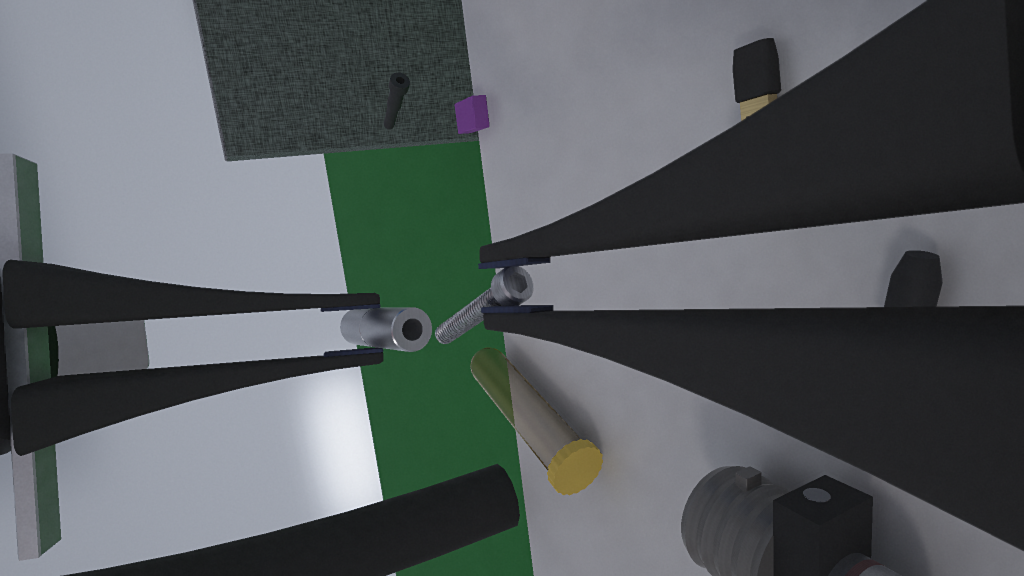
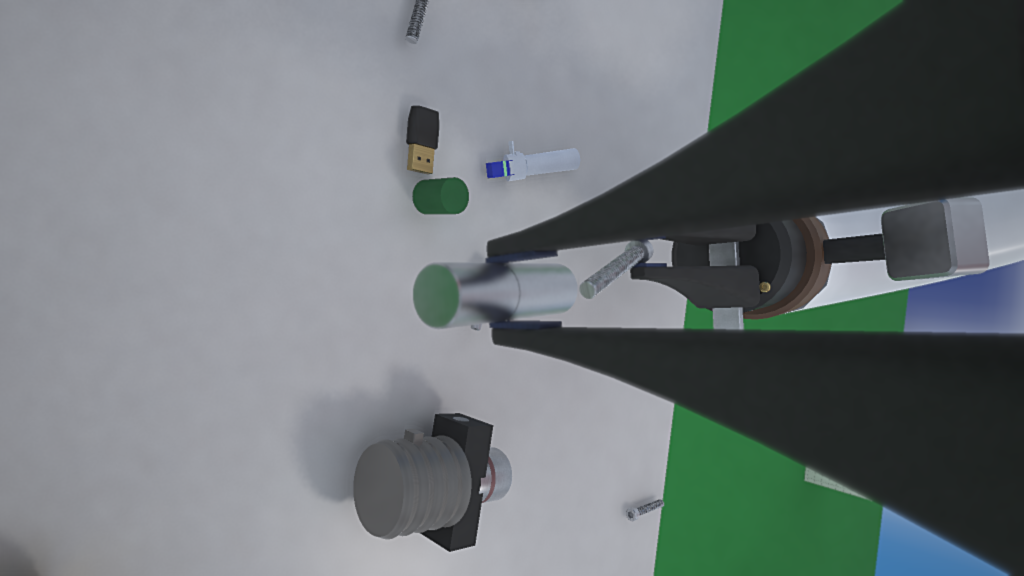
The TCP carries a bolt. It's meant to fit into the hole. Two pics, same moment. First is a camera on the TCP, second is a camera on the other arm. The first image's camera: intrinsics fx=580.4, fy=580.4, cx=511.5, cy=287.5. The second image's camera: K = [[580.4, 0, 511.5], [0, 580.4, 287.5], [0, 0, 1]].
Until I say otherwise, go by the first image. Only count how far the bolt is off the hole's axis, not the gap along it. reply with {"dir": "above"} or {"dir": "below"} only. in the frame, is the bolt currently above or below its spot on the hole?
{"dir": "below"}
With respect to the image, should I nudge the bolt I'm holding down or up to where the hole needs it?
up
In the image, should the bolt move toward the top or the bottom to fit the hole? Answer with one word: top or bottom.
top
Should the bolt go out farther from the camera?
No
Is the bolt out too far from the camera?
Yes
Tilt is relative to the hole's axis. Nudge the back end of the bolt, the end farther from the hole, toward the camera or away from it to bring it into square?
Away from it
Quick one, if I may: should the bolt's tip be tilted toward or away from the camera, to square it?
Toward
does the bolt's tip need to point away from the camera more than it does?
no
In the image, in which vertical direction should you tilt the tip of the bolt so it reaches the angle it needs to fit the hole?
Up
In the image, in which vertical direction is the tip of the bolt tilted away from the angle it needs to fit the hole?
Down
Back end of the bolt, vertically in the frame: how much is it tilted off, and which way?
18.0°, up
